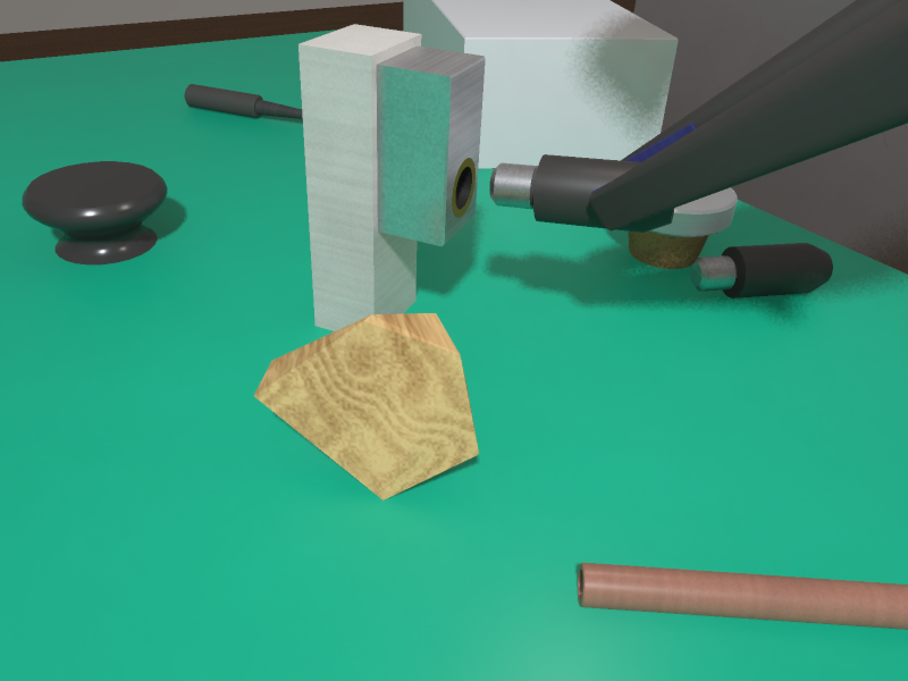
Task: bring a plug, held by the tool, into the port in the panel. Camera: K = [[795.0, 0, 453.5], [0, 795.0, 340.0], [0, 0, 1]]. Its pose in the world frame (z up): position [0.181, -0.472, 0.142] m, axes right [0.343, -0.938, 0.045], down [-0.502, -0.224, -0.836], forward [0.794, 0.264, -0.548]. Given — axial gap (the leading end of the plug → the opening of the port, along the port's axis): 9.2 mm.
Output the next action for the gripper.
Tilt the plug's back end 6 degrees down in the image and 3 degrees toward the camera, pivoting on its tip. Move the plug 3 mm down in the image and 1 mm away from the camera. Then slide it straight in.
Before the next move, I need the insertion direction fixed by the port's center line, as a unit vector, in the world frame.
[0.06, 1.00, 0.00]
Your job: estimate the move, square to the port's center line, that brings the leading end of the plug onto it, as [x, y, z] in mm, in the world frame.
[0.0, 0.0, -3.2]
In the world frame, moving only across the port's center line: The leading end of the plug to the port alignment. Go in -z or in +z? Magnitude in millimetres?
-z, 3 mm
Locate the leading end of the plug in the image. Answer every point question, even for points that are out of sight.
(493,183)
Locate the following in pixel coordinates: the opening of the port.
(463,188)
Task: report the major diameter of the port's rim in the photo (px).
44 px
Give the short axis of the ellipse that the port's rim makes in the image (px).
15 px
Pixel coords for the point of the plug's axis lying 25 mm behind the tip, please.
(579,191)
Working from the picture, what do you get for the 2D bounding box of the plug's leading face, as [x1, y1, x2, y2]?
[489, 168, 497, 198]
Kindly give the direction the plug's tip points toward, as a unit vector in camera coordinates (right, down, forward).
[-0.95, -0.15, 0.29]
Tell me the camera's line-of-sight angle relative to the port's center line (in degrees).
70 degrees
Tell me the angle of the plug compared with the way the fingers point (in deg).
36 degrees
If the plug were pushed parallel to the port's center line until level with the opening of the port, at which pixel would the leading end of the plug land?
(464,177)
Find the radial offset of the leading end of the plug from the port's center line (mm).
3 mm
